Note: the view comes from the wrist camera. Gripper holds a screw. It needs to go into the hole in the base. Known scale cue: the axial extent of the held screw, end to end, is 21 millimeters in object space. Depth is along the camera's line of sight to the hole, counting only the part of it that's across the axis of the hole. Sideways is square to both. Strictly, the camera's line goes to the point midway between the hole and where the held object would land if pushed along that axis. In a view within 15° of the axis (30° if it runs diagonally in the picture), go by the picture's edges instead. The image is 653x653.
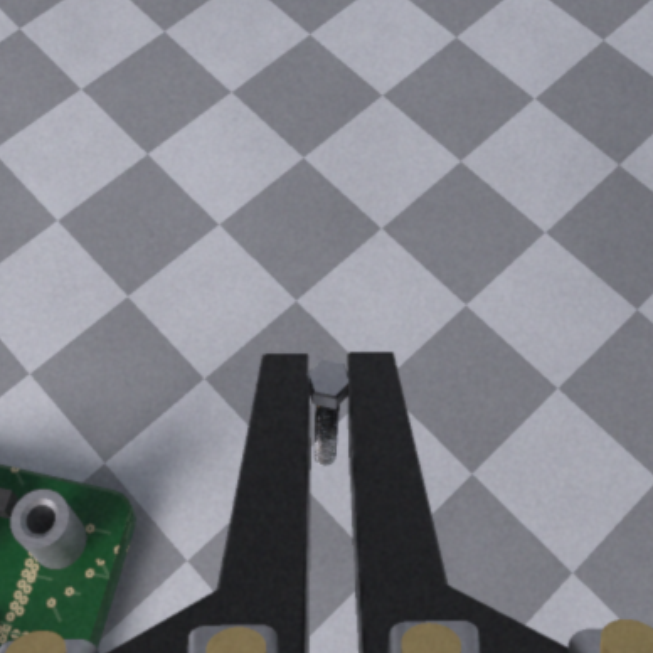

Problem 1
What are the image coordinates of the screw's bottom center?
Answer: (324, 455)
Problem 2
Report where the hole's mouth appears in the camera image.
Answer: (39, 518)
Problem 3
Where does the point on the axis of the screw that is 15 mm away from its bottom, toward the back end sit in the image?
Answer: (327, 403)
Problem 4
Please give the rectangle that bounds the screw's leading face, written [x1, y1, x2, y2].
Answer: [313, 445, 336, 466]
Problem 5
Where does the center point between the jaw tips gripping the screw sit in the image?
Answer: (328, 400)
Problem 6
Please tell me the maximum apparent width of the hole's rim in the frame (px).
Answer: 32
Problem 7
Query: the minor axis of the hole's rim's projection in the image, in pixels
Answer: 28
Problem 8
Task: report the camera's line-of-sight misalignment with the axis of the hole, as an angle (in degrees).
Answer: 20
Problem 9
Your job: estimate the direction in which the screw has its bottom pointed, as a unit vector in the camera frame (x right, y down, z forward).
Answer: [-0.02, 0.62, 0.78]
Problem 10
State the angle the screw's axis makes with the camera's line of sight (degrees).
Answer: 24
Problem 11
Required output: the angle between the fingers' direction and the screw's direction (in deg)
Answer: 58
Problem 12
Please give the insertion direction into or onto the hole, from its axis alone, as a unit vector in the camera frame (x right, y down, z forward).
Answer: [0.01, 0.53, 0.85]
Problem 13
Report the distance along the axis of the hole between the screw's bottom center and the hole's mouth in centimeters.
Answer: 2.91 cm
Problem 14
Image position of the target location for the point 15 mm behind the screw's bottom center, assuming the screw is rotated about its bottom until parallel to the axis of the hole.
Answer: (323, 416)
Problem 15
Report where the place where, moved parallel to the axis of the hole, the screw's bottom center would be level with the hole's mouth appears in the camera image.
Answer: (326, 514)
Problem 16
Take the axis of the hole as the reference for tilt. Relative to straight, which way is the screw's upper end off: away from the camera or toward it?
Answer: Its upper end is off away from the camera.
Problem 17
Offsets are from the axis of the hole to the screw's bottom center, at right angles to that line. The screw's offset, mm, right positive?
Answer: 38.9 mm
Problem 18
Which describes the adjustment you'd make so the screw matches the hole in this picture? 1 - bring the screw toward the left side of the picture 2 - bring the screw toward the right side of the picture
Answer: 1
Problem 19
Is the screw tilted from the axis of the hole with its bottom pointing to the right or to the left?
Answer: left
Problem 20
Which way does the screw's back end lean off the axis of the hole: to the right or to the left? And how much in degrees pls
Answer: 5 degrees right
